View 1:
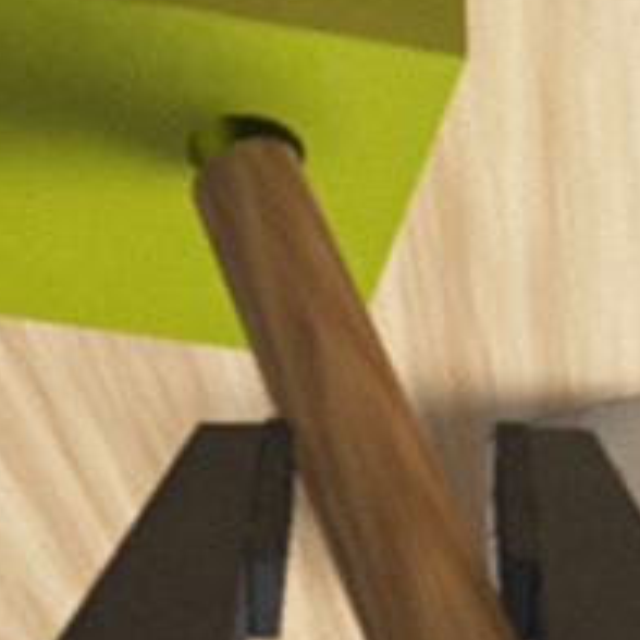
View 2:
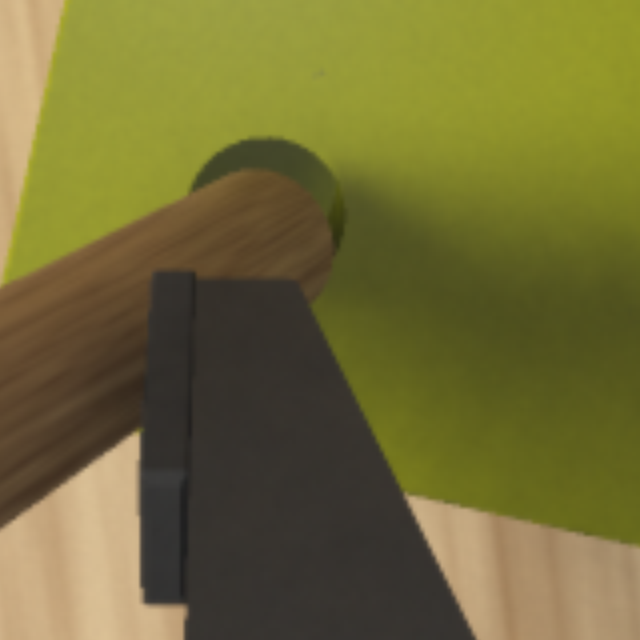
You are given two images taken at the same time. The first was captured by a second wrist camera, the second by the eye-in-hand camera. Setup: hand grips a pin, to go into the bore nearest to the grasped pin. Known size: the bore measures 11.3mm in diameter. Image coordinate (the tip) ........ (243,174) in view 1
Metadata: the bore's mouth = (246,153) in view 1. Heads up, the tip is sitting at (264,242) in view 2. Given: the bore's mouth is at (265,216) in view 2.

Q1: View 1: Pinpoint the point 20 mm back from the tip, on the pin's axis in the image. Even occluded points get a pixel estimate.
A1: (311,336)

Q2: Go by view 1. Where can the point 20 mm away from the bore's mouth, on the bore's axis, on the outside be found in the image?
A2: (230,327)

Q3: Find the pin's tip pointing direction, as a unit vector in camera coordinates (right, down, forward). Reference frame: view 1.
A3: [-0.35, -0.68, 0.64]

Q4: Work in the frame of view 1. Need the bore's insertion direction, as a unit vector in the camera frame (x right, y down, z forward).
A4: [0.01, -0.76, 0.65]

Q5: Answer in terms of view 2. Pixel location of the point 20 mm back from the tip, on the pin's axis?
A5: (146,313)

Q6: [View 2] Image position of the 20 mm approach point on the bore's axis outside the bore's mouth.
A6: (267,271)

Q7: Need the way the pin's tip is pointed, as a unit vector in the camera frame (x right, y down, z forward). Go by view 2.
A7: [0.37, -0.11, 0.92]

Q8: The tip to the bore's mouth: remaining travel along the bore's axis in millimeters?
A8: 3.6 mm

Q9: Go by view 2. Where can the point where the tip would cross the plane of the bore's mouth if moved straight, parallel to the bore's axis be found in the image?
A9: (264,233)

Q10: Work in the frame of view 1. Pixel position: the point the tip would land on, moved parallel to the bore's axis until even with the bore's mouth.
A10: (246,144)

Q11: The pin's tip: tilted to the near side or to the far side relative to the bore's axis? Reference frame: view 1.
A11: far side

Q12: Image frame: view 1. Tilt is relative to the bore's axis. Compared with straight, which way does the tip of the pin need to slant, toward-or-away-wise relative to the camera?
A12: Toward the camera

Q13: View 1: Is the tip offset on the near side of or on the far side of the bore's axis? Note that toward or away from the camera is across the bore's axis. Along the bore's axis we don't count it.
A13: near side

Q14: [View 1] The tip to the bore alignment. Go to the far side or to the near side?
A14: far side

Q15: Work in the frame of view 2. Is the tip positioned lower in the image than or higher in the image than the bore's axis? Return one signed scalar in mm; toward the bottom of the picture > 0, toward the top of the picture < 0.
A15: 1.2
